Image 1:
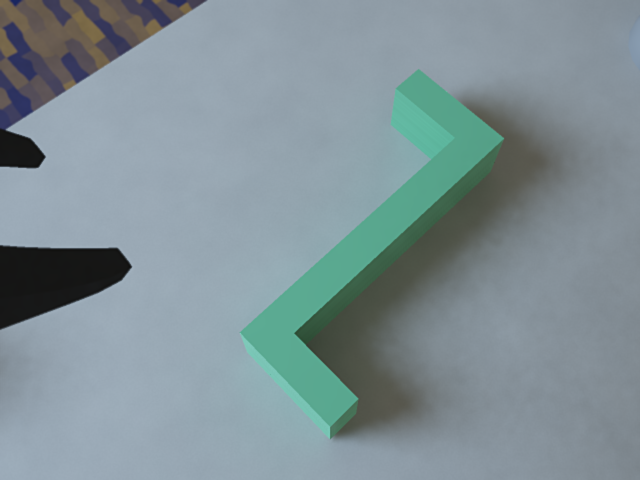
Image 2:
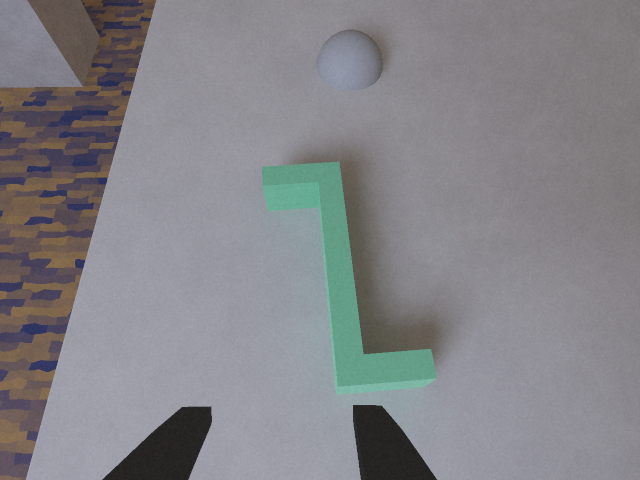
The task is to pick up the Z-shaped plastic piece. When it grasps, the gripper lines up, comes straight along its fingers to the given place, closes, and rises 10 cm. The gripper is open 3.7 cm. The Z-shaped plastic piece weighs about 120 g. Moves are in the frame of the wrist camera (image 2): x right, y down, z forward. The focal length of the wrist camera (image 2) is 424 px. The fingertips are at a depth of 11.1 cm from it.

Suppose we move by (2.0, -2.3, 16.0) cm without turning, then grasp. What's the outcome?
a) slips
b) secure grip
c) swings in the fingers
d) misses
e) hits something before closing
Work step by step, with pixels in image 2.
Open fingertips: (306, 274) and (364, 274)
Their height above the table: 3.0 cm
Way in: clear.
The fingers overlap it by 0.7 cm from their tips.
Width at the pads: 1.6 cm
Once gripped, the pads press on it head-on.
Weight: about 120 g
Center of mass: (337, 269)
The pads can hold that.
Answer: b
